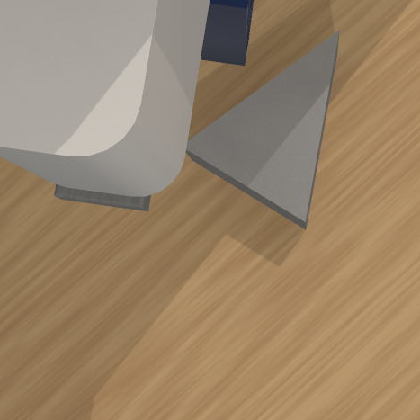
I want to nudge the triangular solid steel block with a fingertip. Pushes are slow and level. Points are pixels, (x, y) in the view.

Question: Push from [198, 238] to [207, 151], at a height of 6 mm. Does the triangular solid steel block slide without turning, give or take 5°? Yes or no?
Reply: No
